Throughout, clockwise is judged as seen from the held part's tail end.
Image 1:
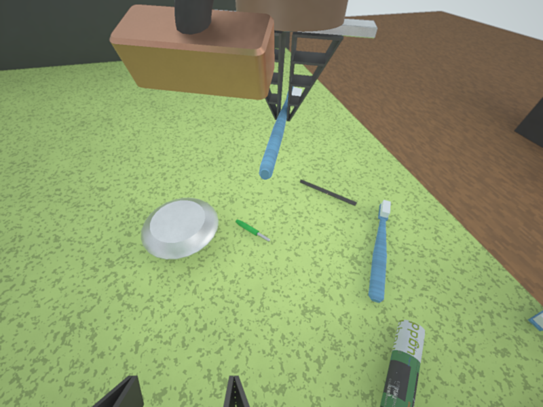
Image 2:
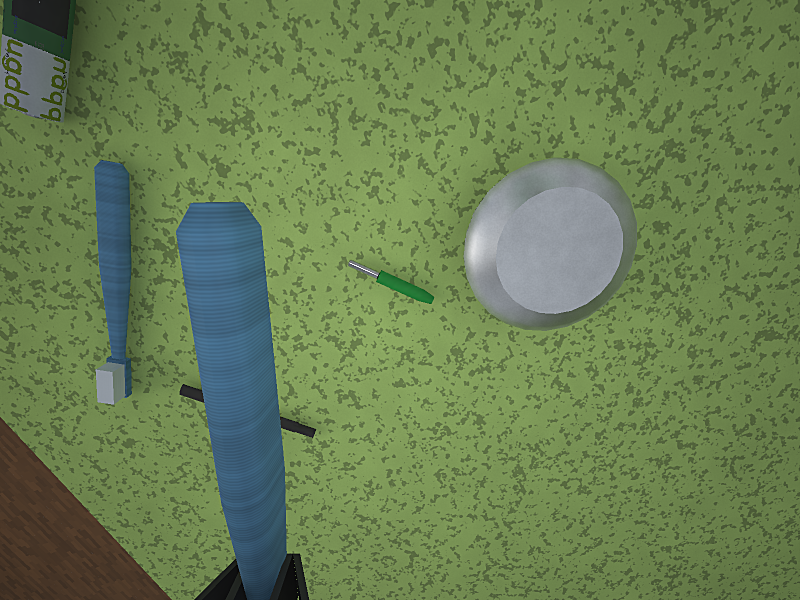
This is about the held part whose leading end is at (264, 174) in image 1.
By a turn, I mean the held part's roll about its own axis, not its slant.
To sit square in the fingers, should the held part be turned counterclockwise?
No
